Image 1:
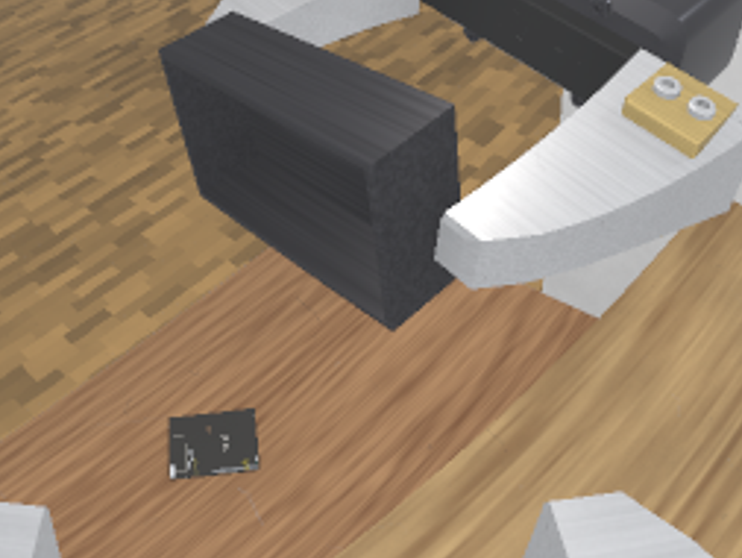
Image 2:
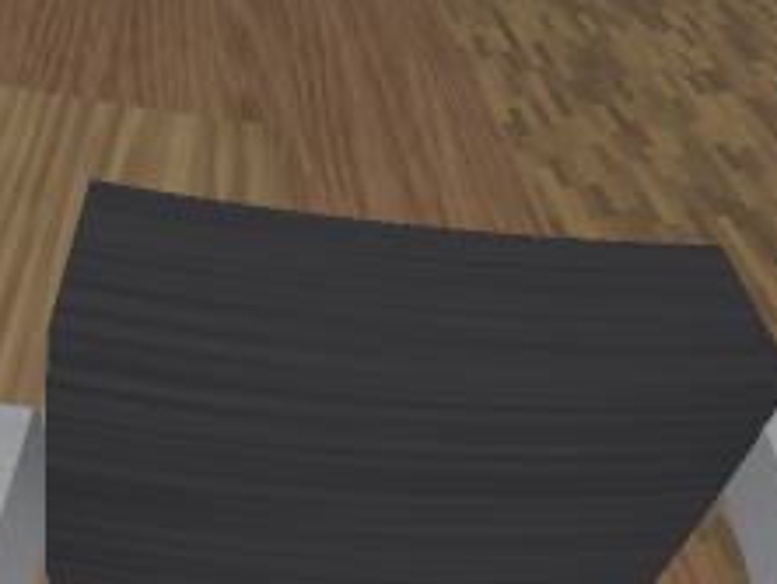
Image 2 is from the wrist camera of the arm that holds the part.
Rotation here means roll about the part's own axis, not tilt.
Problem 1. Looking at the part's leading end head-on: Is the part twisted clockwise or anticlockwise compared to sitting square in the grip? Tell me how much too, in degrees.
10.5° anticlockwise

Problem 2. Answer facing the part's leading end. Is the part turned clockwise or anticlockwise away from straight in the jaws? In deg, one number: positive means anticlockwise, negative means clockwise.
10.5
